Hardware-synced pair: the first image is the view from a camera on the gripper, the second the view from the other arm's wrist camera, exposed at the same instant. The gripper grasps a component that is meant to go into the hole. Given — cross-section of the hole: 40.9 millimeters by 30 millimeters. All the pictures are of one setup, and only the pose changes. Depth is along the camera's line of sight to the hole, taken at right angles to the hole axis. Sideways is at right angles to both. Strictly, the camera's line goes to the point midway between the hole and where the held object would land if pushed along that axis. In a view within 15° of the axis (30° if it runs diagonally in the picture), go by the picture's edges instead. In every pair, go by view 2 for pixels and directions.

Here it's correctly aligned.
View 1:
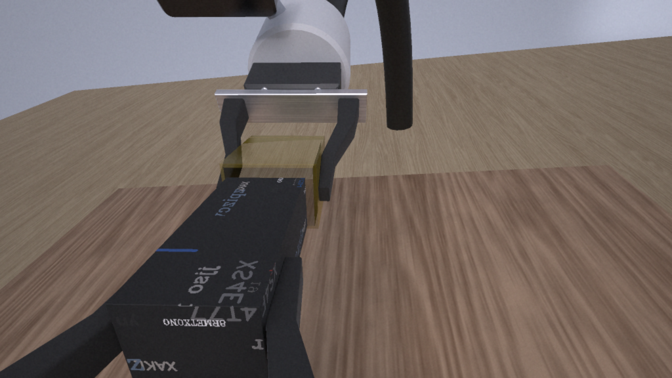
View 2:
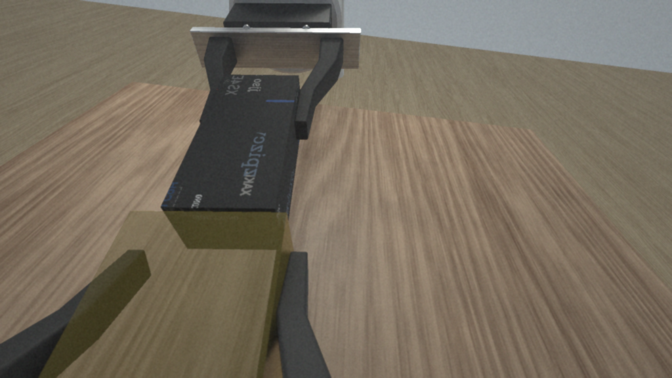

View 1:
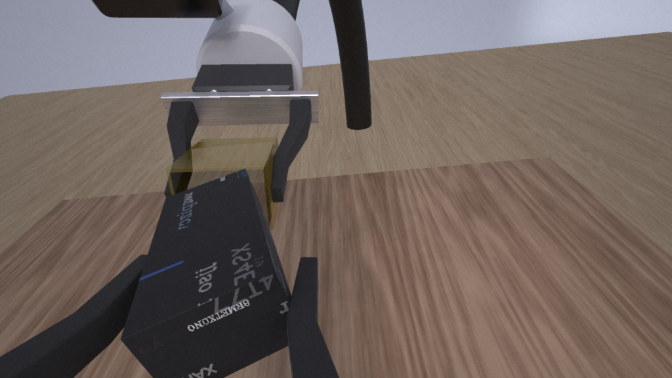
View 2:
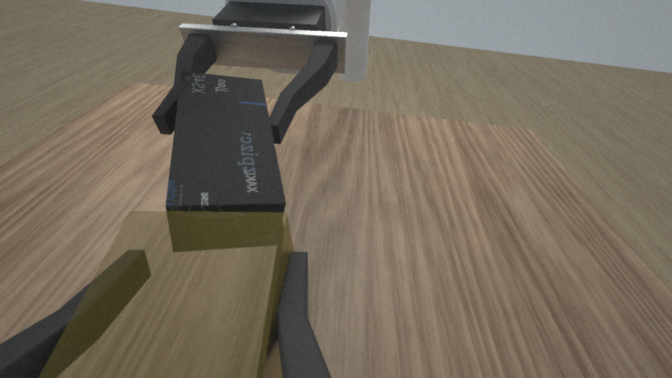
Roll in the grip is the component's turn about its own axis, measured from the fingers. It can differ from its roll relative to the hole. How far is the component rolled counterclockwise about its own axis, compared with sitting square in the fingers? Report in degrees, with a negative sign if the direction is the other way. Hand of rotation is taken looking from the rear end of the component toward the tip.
+15
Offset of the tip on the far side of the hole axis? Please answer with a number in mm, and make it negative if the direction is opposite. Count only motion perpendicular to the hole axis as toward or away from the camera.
-0.5
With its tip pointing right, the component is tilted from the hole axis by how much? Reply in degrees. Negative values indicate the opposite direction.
+14
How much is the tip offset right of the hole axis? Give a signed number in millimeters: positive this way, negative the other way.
+0.1
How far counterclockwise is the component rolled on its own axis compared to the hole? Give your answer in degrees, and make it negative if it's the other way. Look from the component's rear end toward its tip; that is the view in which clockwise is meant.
+15
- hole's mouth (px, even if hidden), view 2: [223, 242]
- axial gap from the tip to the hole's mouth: 5.3 mm

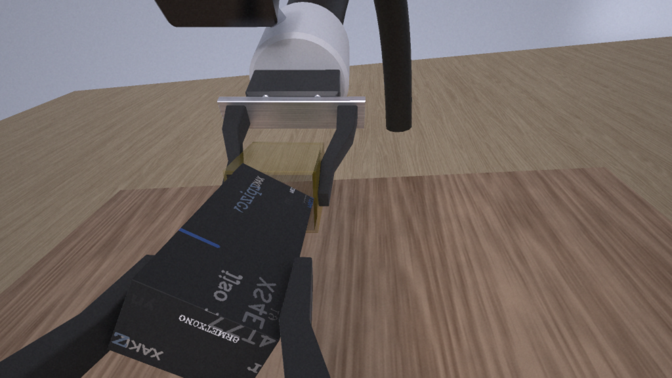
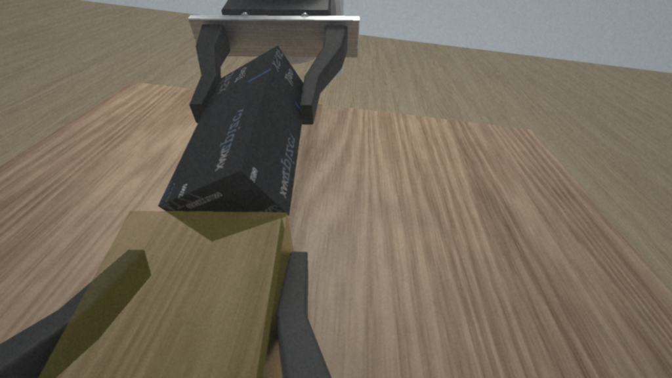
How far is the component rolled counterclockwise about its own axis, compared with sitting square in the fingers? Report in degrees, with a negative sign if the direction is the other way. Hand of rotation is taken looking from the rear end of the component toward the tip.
-29
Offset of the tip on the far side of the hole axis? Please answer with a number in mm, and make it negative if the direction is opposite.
-4.3
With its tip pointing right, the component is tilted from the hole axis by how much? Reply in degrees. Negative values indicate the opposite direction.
0
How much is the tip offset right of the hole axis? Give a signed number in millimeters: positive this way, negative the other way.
-2.7
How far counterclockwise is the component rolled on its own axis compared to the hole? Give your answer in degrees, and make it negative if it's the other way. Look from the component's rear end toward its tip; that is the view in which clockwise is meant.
-29
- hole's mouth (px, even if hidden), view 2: [223, 242]
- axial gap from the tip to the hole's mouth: 9.0 mm

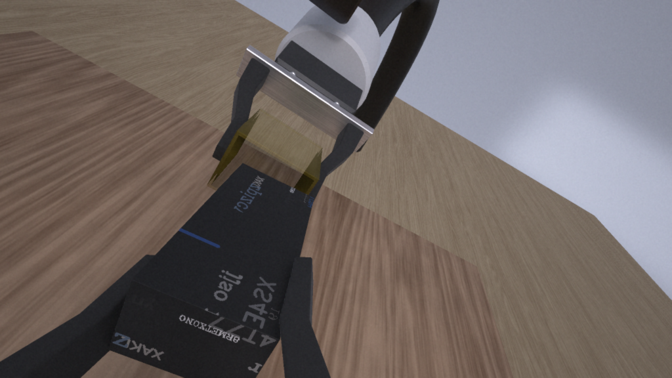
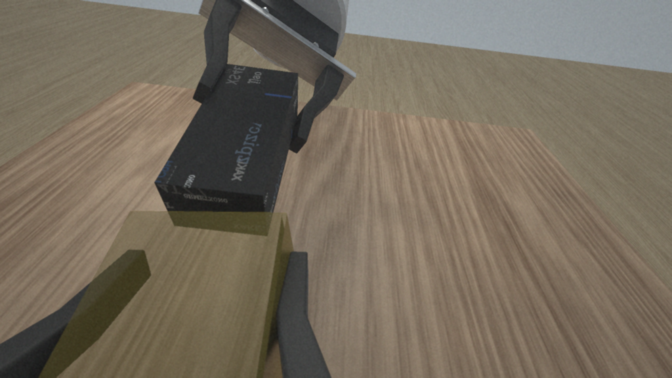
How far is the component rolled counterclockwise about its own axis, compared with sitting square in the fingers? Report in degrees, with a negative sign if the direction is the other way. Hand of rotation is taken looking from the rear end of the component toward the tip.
-28
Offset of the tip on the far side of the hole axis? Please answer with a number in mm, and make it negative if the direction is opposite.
+3.2
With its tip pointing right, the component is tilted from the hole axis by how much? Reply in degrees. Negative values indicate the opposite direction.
-3
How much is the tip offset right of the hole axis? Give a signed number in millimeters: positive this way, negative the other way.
-5.5
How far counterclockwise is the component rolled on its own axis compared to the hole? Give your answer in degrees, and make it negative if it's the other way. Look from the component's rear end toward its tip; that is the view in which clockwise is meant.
+6
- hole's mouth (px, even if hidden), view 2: [223, 242]
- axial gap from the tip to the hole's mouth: 12.9 mm

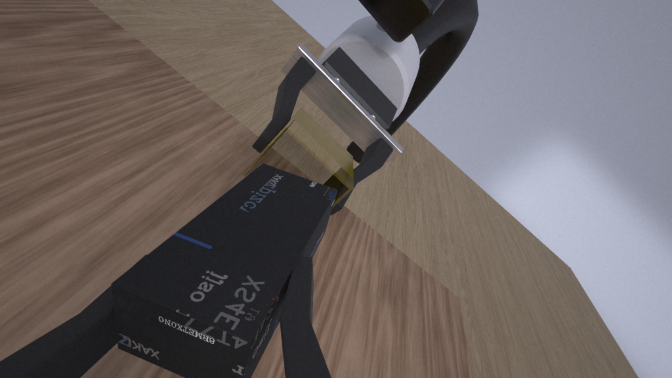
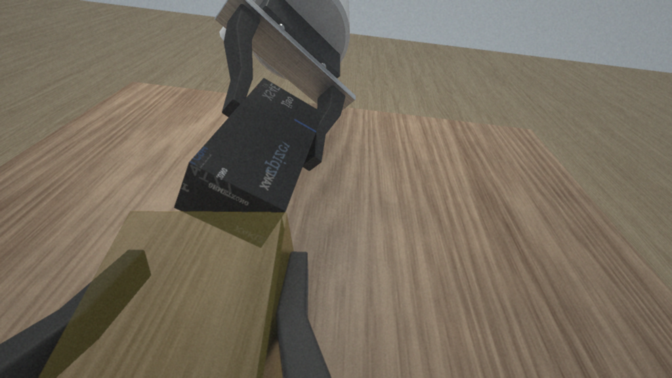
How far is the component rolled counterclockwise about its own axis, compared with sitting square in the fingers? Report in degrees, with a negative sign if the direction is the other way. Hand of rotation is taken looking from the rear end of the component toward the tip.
-16
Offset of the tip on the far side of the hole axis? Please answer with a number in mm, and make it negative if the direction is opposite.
+2.3
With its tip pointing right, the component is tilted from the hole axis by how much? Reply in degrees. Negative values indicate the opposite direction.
-10
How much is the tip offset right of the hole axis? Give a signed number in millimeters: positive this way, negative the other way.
-1.7
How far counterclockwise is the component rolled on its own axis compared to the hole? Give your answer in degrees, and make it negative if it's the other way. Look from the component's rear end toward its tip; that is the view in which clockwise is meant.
+29
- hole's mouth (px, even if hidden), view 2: [223, 242]
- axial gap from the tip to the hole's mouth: 14.6 mm
